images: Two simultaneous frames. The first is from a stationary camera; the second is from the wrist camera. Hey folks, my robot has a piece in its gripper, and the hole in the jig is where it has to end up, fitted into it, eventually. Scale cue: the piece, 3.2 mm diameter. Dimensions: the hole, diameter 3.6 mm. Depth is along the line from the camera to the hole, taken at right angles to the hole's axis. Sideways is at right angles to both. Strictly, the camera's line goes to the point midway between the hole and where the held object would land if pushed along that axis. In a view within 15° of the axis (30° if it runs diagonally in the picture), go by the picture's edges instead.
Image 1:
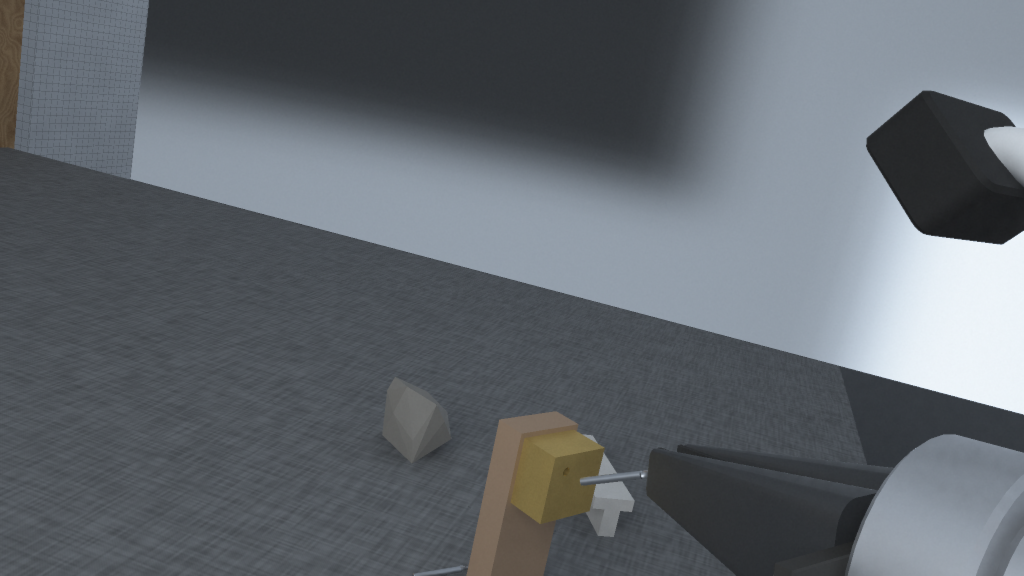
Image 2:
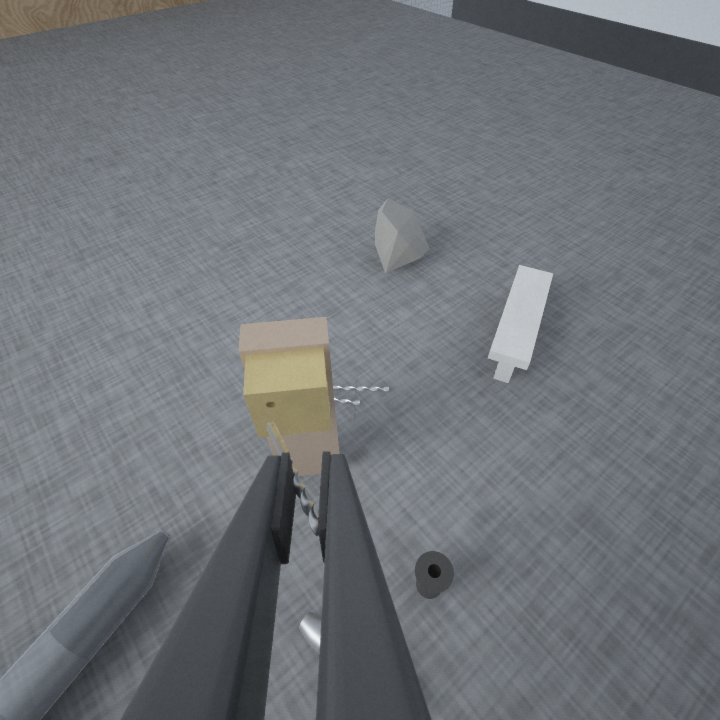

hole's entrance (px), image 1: (566, 471)
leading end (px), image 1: (581, 481)
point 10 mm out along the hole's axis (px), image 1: (584, 483)
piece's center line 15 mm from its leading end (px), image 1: (615, 477)
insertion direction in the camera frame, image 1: [-0.66, -0.30, 0.69]
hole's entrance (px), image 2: (270, 404)
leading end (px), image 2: (270, 425)
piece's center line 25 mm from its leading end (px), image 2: (287, 460)
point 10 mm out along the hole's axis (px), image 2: (270, 428)
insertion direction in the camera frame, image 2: [-0.12, -0.76, 0.64]
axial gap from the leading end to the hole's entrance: 0.0085 m
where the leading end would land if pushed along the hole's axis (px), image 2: (270, 404)
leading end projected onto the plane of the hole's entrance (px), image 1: (566, 472)
